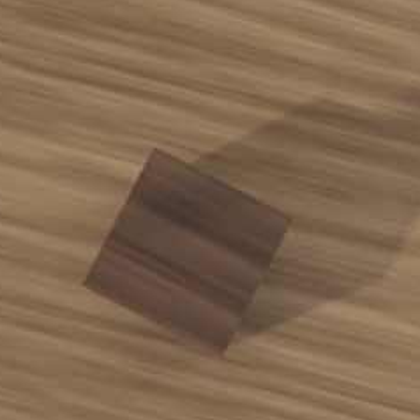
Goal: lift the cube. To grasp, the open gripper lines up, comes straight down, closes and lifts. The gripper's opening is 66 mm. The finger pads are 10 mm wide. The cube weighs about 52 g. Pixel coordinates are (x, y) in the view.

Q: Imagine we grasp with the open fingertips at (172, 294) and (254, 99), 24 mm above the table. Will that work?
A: No
